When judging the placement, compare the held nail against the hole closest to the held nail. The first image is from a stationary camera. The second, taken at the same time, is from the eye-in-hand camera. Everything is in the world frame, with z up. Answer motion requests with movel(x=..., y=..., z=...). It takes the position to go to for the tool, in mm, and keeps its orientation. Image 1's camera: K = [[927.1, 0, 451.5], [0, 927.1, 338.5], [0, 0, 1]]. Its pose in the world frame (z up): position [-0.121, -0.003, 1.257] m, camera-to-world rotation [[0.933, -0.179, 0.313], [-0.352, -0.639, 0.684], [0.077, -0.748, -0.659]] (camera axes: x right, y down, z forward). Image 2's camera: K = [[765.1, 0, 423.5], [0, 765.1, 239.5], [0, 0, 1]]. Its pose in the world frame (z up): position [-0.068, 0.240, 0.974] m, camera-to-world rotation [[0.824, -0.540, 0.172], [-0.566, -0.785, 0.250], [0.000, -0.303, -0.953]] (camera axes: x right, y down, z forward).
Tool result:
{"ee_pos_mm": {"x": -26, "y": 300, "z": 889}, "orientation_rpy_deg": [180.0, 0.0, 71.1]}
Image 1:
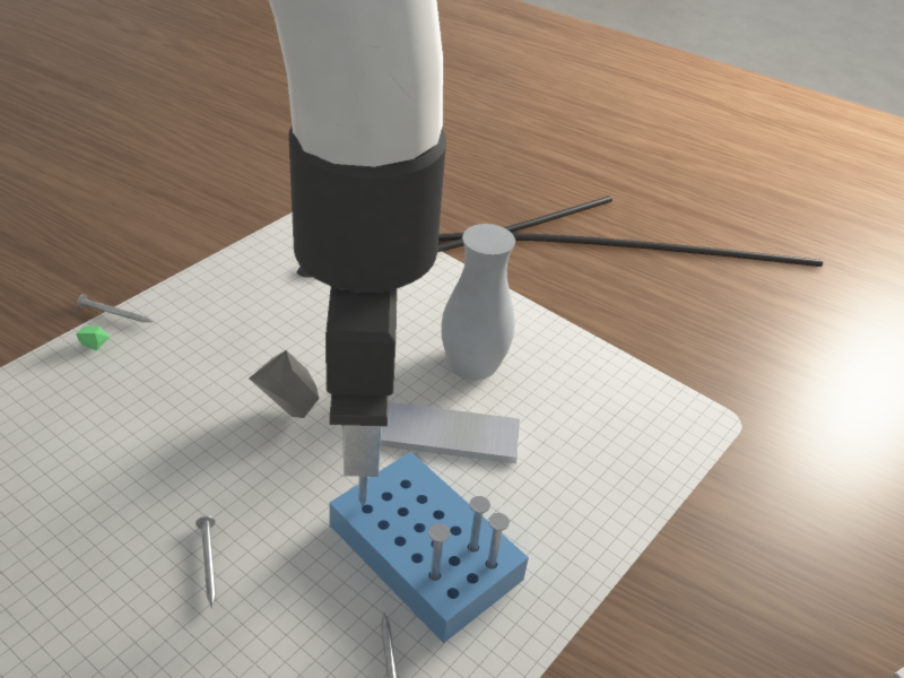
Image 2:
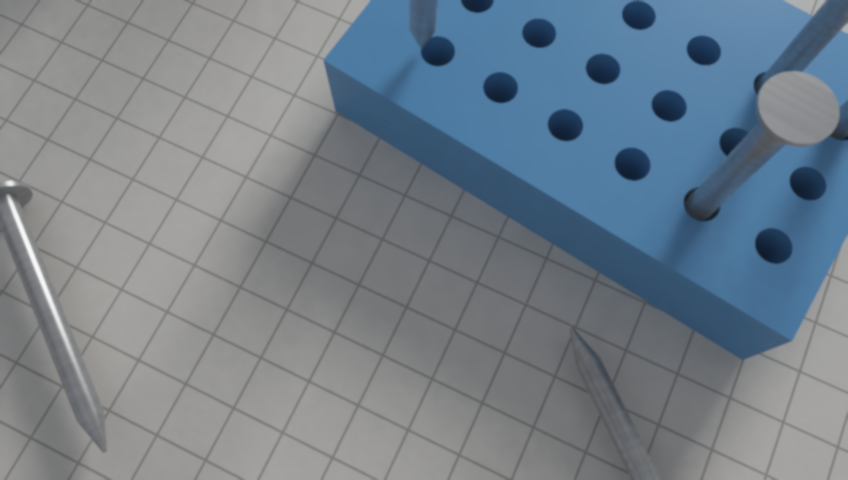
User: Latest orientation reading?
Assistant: [180.0, 0.0, 71.1]
